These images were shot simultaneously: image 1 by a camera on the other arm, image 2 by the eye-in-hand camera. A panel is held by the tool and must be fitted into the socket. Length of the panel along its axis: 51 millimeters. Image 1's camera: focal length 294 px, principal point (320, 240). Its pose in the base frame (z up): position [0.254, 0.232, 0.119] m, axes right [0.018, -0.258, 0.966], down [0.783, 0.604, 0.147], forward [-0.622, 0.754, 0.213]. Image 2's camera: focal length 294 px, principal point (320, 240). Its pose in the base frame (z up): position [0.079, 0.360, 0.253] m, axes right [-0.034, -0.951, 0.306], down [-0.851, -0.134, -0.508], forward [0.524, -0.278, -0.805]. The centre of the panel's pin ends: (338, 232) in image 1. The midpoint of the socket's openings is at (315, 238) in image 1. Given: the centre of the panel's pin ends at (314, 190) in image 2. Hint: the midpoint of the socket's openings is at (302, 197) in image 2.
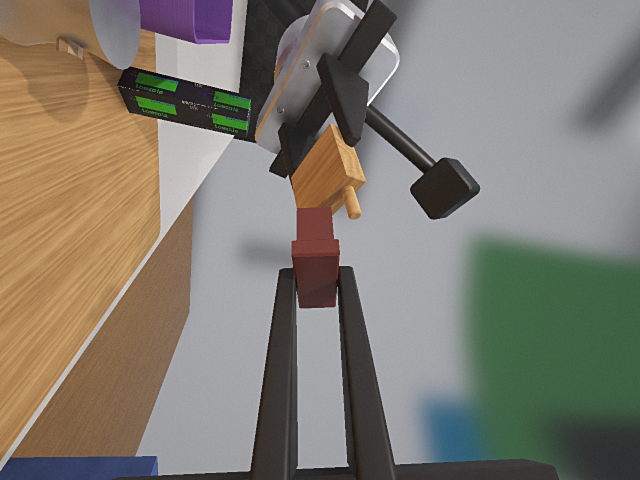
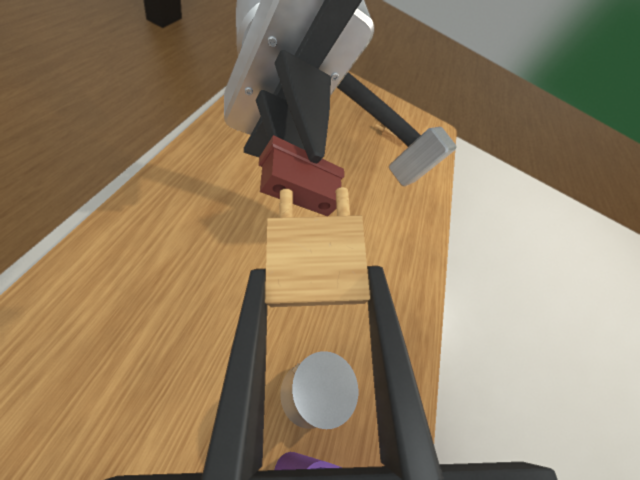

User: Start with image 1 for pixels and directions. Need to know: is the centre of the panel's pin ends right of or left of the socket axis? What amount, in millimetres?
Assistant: Right, 10.5 mm
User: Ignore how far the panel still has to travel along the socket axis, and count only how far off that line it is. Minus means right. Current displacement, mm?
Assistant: -10.5 mm
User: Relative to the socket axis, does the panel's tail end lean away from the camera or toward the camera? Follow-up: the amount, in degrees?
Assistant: Toward, 6.7 degrees
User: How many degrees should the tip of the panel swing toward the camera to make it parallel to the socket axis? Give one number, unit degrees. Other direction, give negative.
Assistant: 6.7
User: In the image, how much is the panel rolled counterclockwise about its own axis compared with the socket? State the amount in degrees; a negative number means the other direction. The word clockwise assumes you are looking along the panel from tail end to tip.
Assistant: 33.4
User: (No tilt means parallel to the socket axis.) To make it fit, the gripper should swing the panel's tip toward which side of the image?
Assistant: Left
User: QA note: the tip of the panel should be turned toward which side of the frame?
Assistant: Left
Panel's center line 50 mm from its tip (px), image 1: (318, 157)
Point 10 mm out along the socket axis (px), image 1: (314, 221)
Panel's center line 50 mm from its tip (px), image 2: (317, 300)
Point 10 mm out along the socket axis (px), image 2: (302, 214)
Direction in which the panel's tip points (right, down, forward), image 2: [-0.04, -0.94, 0.34]
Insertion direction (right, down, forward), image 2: [-0.03, -0.86, 0.51]
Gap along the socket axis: 3.0 mm
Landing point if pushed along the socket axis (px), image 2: (313, 185)
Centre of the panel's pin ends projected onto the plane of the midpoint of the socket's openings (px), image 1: (338, 237)
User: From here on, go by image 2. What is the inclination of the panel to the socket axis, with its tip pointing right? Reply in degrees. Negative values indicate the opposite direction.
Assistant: -0.8
